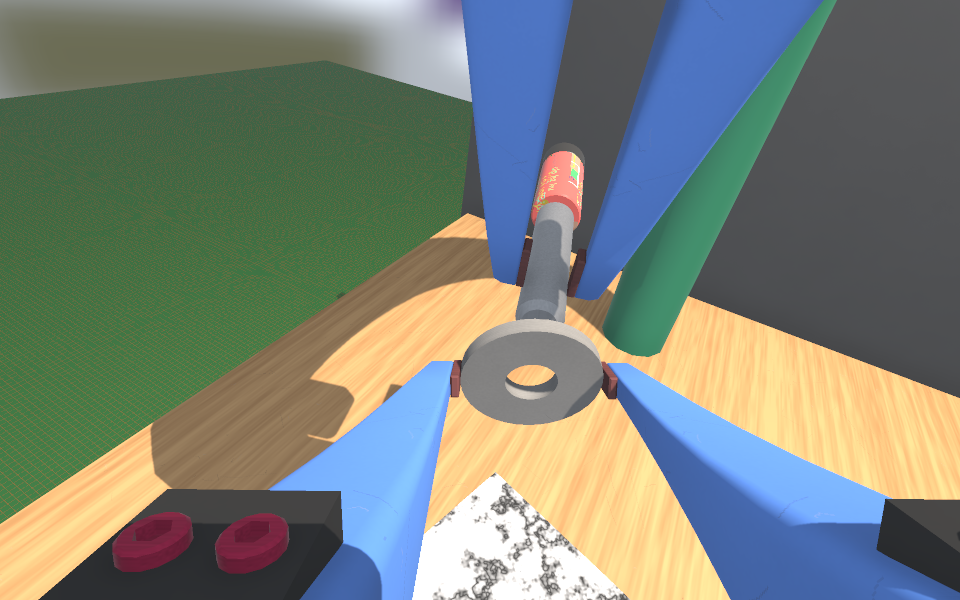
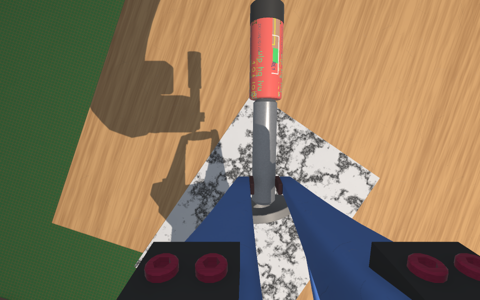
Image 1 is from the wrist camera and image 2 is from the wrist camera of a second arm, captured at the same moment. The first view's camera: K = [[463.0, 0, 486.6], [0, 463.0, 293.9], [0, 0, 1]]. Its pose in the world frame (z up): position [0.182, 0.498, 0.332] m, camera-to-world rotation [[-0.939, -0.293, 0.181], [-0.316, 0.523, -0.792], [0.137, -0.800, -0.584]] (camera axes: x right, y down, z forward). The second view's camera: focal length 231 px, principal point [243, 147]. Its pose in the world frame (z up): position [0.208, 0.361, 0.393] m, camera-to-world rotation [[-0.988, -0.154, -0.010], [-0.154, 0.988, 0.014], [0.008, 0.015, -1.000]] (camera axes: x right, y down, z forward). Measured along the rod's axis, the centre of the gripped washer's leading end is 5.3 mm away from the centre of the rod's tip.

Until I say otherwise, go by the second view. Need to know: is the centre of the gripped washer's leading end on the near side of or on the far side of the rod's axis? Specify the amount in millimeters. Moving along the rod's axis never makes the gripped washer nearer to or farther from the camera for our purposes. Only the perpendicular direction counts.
Far side, 13 mm
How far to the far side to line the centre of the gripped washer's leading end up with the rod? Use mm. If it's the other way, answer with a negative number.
-13
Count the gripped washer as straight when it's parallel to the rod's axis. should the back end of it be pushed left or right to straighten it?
left
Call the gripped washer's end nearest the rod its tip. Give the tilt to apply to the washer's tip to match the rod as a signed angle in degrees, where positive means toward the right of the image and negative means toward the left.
+10°
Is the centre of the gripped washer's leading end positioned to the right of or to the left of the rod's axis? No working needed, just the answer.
Left
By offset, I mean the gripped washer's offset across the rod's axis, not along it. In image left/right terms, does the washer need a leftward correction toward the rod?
No
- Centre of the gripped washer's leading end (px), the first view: [530, 369]
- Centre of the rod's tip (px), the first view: [539, 323]
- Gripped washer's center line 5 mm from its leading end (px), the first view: [531, 382]
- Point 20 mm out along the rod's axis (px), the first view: [530, 376]
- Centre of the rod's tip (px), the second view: [263, 202]
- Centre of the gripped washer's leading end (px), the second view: [262, 203]
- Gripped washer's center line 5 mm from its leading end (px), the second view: [263, 210]
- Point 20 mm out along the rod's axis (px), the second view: [262, 233]
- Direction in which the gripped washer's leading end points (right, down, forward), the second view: [-0.17, -0.98, -0.07]
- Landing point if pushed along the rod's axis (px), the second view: [262, 196]
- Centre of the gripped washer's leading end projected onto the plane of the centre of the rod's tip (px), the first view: [532, 356]
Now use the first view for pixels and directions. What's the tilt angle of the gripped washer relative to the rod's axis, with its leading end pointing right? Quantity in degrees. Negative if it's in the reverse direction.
-10
